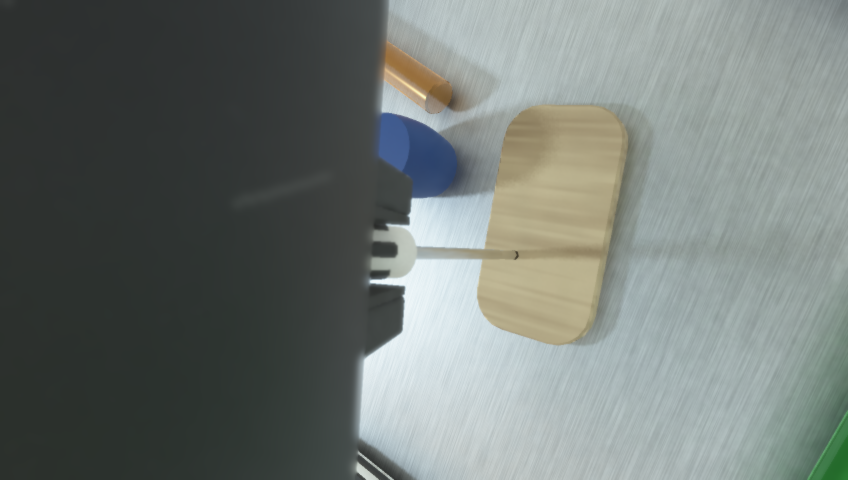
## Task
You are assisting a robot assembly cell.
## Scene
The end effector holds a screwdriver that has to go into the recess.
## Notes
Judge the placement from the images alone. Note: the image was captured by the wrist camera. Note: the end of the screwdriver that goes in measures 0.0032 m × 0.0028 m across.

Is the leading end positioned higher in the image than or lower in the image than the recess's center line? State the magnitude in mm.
Higher, 0.1 mm
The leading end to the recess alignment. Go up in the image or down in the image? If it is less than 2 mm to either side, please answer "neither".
neither
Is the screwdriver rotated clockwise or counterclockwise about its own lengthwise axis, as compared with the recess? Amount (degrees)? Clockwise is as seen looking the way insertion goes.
Counterclockwise, 7°
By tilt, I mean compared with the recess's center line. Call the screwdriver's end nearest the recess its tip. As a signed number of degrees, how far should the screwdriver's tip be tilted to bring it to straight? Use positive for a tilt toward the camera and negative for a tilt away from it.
-3°
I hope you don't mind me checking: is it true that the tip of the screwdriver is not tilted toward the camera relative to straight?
No
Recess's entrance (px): x=514, y=255
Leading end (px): x=512, y=254
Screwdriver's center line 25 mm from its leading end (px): x=472, y=253
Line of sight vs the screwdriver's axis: 27°
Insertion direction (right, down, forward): [0.57, 0.06, 0.82]
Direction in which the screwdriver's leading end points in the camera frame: [0.61, 0.05, 0.79]
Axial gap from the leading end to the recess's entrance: 1.3 mm
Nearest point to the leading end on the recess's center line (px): x=512, y=255
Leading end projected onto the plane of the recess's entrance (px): x=514, y=254
